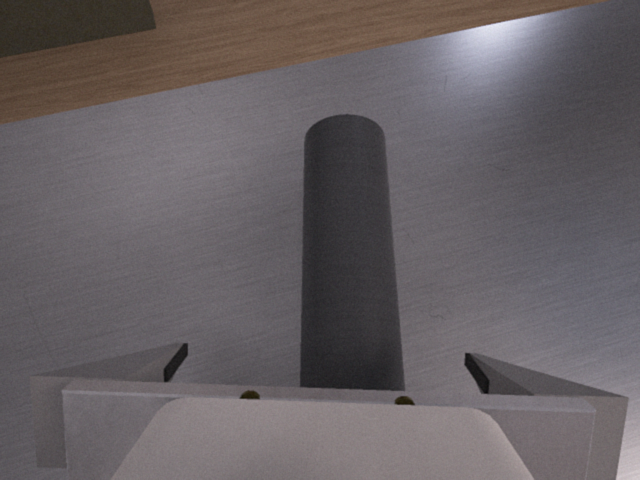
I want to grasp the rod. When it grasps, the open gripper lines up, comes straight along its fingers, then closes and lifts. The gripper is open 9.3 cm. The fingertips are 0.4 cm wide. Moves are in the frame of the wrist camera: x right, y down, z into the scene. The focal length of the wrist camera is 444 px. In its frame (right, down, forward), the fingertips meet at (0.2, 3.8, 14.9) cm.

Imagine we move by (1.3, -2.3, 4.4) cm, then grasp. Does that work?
Yes

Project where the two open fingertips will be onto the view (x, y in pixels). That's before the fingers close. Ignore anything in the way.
(248, 272) and (462, 279)
